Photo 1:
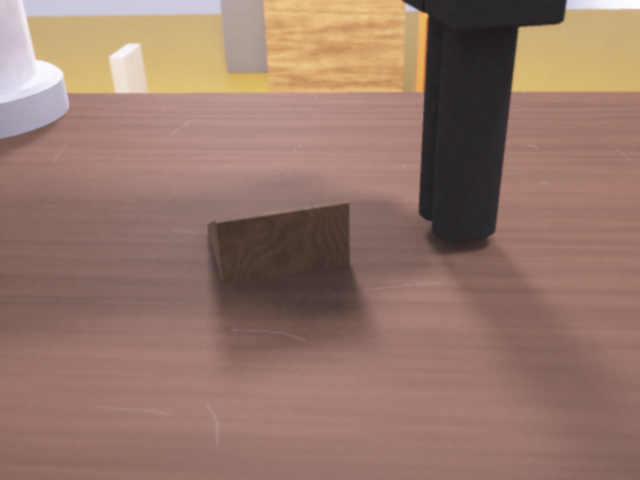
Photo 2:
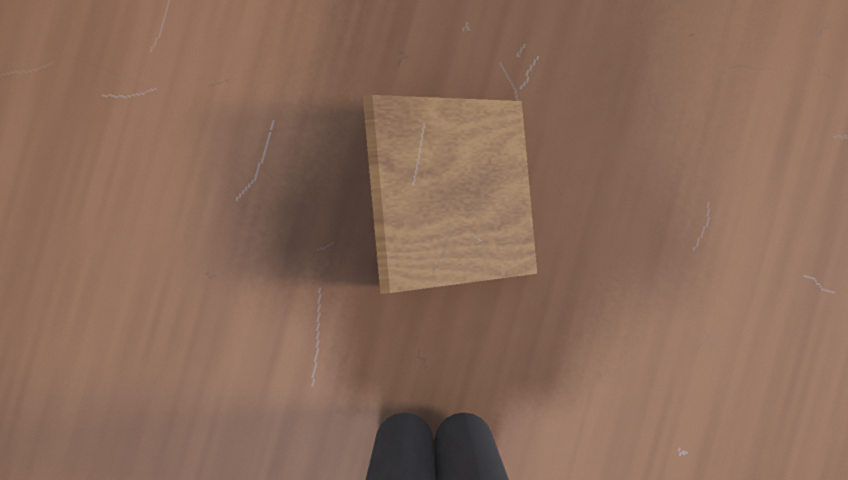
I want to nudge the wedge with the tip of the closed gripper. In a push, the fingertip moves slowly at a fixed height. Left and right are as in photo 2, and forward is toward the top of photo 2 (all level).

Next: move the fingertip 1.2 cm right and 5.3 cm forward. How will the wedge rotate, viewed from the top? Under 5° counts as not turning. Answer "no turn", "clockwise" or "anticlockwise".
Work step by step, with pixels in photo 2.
The push goes from (434, 457) to (485, 233).
In photo 2, it goes mostly up.
The center of mass is at (435, 194).
The push's line passes right of the center of mass.
Pushing up, right of the center of mass, turns it counterclockwise.
Answer: anticlockwise

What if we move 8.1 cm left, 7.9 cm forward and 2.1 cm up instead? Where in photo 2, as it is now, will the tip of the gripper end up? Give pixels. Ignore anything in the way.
(31, 100)
